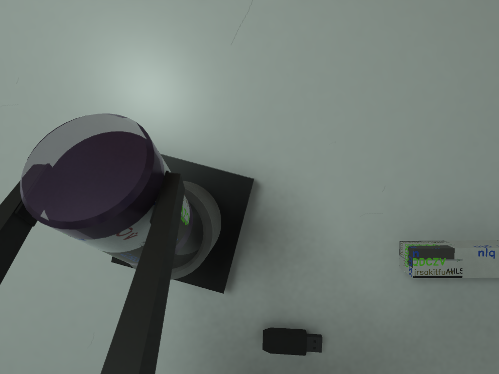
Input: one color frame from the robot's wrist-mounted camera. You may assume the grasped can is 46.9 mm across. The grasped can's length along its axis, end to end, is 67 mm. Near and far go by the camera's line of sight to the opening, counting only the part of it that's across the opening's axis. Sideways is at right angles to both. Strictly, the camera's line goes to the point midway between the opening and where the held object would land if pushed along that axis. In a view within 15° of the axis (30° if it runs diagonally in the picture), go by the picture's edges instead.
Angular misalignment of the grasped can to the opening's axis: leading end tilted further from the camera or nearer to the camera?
Further
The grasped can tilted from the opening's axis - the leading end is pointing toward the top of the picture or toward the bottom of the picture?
Down
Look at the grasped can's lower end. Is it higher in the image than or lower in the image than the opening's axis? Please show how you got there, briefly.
Leading end at (151, 224), opening at (163, 232)
Gap along the axis ≈ 16.9 mm
Pushed straight in, it lands at (162, 218)
Its miss has a component of 12.0 px toward the top of the picture
Scale that way ≈ 1.62 px/mm
Offset = 12.0 / 1.62 = 7.4 mm
=> Higher
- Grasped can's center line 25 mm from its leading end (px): (133, 207)
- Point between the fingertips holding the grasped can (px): (112, 174)
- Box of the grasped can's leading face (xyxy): [113, 189, 190, 262]
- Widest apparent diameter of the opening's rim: 78 px
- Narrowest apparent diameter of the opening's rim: 76 px
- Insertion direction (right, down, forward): [0.05, -0.06, 1.00]
